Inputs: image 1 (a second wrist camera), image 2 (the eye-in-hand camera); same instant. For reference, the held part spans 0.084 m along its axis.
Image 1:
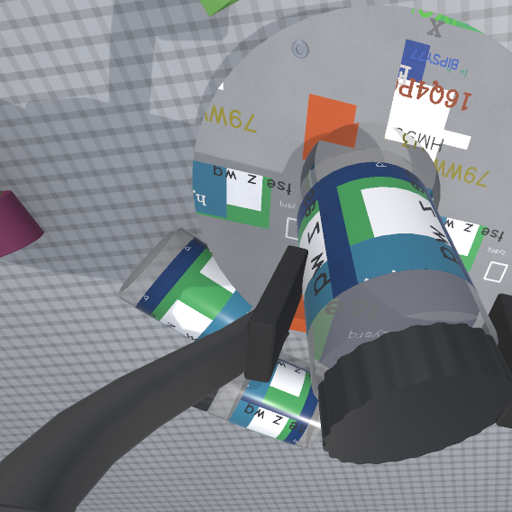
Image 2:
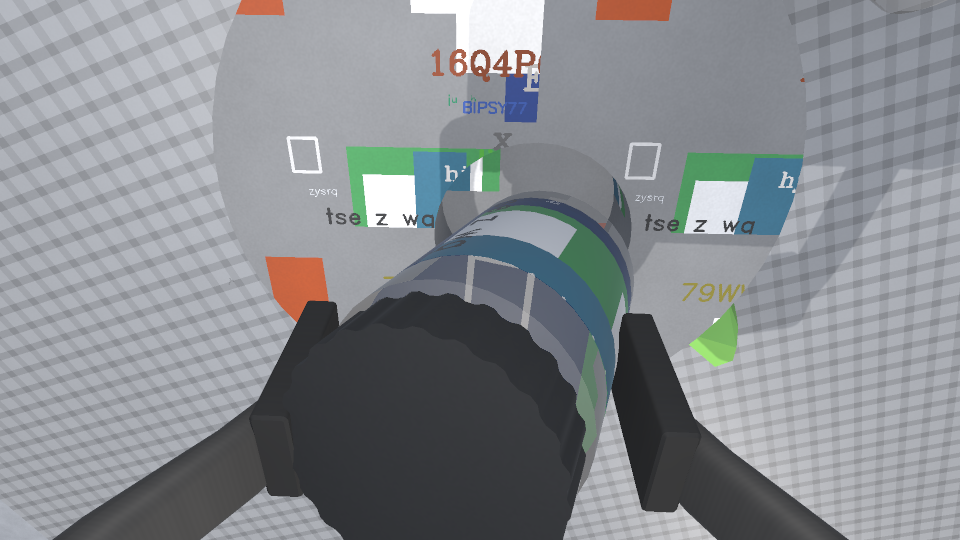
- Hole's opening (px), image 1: (370, 194)
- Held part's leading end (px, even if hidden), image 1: (361, 202)
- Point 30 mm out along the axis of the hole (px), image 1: (362, 228)
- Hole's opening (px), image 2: (532, 238)
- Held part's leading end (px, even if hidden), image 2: (544, 276)
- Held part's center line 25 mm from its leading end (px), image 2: (520, 311)
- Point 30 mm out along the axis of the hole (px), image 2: (538, 293)
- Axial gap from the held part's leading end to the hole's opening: 16 mm
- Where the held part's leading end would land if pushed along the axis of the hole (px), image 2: (540, 247)
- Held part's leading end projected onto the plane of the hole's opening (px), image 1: (365, 186)

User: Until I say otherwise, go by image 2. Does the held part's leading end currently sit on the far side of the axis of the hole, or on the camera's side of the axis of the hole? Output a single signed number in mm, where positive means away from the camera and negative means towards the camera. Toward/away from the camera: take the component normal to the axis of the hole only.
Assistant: 3

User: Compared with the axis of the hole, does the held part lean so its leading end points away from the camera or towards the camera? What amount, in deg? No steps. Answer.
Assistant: 13° away

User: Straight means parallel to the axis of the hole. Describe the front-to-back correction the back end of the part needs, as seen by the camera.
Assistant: Leaning away from the camera

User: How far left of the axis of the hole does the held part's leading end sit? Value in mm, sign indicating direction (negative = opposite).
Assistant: -2

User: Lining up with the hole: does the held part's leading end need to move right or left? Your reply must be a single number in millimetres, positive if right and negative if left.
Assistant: -2

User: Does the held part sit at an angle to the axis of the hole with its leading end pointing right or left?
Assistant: Right

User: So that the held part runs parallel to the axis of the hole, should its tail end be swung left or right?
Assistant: Right
